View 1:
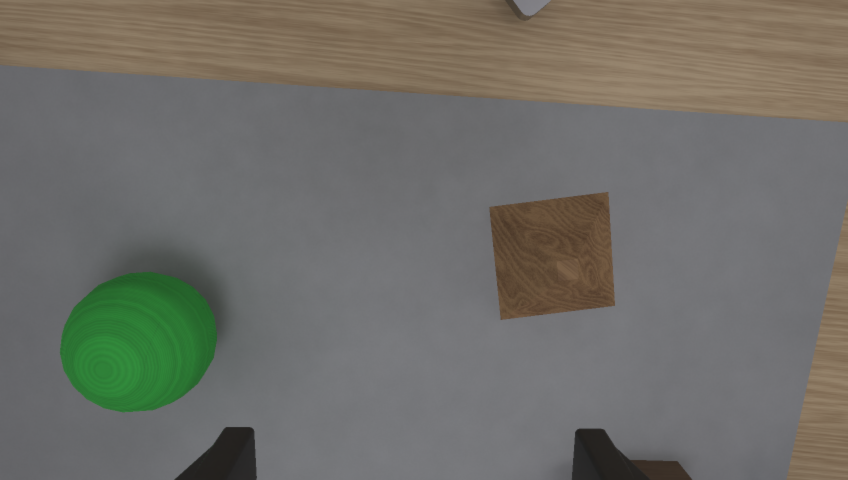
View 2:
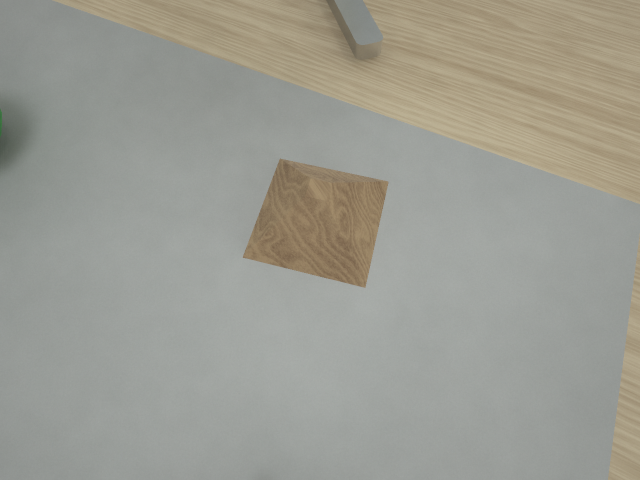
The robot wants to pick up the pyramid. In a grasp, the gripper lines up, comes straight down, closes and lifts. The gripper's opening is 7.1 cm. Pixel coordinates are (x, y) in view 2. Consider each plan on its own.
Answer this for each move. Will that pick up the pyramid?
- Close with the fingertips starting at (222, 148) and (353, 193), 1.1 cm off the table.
No
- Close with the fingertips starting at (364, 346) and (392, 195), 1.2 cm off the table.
No
